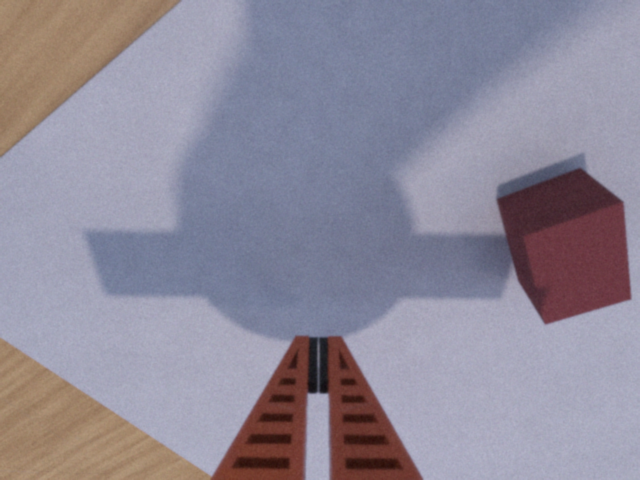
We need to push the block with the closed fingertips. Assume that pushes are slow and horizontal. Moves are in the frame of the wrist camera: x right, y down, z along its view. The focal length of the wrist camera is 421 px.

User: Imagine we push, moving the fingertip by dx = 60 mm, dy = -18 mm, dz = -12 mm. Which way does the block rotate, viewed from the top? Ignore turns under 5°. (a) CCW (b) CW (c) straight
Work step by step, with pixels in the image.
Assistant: The push goes from (318, 341) to (562, 280).
In the image, it goes mostly right.
The center of mass is at (562, 248). Projected to the push's height, it's at (570, 257).
The push's line passes below the center of mass.
Pushing right, below the center of mass, turns it counterclockwise.
Answer: a
